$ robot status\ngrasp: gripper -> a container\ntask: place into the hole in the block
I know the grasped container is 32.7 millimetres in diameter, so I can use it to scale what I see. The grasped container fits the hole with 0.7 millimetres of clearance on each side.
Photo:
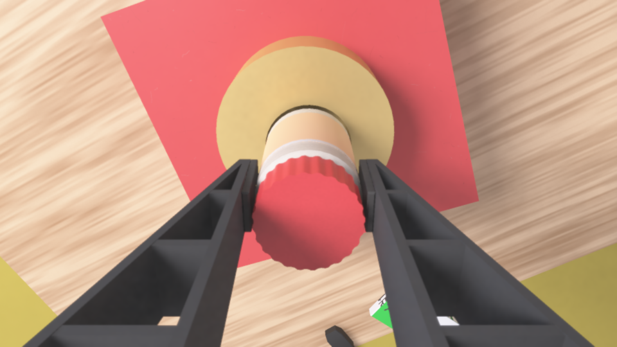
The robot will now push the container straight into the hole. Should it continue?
No. Move the container 0.5 mm away from the viewer. Then push it straight in.
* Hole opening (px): (308, 146)
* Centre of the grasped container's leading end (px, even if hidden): (308, 147)
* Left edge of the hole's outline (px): (265, 146)
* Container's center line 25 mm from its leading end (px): (308, 174)
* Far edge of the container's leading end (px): (308, 181)
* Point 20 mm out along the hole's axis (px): (308, 166)
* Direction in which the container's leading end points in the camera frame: [0.00, -0.41, 0.91]
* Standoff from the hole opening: 2.7 mm
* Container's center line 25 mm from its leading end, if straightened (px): (308, 174)
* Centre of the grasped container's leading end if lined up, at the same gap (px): (308, 149)
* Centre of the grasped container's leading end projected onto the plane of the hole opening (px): (308, 145)
